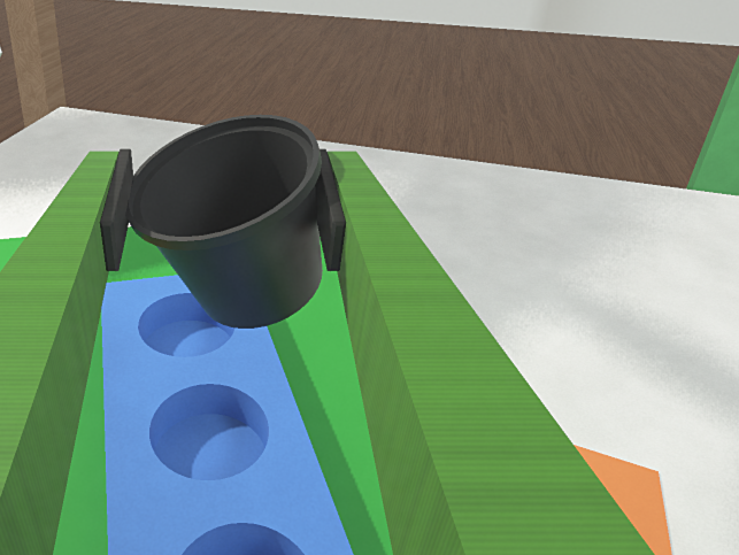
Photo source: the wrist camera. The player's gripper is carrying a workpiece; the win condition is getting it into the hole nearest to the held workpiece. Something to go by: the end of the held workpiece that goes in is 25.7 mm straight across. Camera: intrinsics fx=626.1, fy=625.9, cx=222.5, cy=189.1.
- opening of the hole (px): (209, 428)
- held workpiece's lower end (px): (259, 278)
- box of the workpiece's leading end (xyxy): [199, 235, 322, 328]
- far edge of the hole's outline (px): (211, 383)
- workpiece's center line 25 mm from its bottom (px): (222, 181)
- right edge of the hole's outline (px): (268, 429)
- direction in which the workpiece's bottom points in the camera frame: [0.30, 0.77, 0.56]
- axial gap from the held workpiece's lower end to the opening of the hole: 46 mm
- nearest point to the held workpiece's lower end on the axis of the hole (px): (206, 270)
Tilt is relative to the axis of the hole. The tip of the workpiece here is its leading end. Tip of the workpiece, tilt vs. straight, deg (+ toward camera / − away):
-8°
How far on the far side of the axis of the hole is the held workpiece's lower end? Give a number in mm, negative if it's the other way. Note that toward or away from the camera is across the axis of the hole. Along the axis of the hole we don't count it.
-3
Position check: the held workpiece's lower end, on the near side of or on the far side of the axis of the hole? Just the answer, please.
near side
